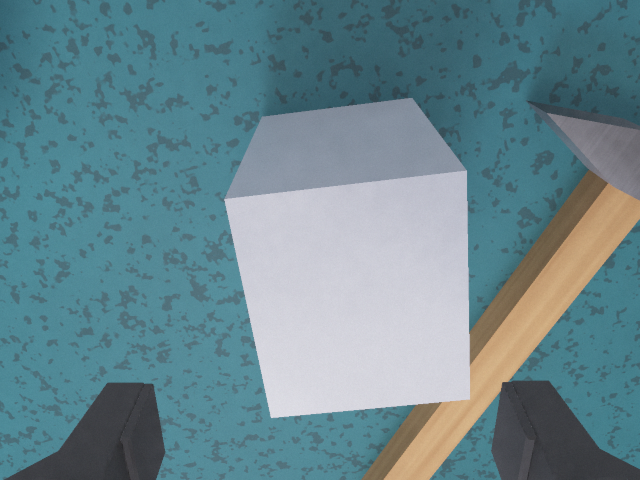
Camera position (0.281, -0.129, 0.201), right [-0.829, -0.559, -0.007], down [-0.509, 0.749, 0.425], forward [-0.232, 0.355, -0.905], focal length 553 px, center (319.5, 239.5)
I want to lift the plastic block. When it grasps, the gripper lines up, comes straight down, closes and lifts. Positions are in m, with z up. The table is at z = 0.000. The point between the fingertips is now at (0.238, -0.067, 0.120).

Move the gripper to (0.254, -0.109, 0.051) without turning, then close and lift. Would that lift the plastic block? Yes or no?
No

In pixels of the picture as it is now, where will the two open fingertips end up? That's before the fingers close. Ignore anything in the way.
(248, 112) and (485, 110)
